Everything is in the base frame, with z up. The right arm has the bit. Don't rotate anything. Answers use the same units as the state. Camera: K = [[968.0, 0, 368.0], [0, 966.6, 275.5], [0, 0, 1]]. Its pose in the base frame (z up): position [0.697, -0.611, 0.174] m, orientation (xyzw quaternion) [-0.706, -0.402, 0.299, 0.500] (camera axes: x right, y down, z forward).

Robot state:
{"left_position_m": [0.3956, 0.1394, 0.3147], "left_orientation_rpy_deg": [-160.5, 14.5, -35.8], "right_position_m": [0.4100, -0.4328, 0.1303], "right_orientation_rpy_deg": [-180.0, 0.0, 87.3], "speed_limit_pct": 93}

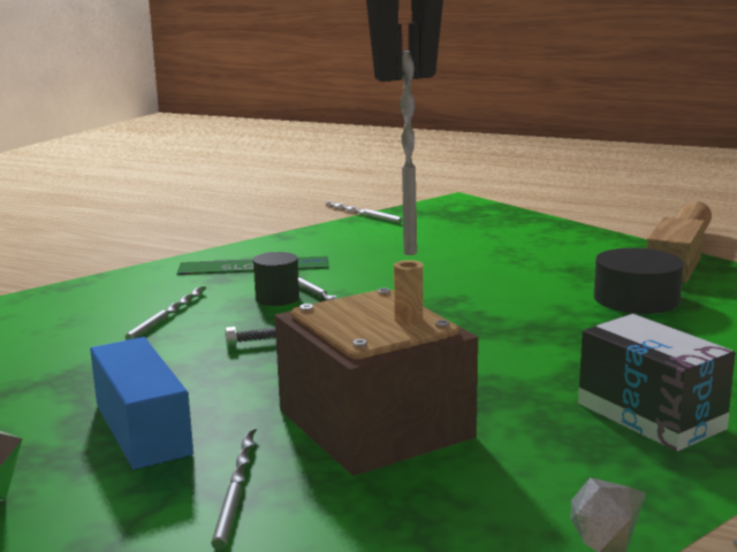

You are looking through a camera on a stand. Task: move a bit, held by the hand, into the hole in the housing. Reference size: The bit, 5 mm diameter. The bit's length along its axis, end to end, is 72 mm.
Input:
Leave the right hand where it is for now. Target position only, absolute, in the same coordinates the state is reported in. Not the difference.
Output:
[0.4100, -0.4328, 0.1303]
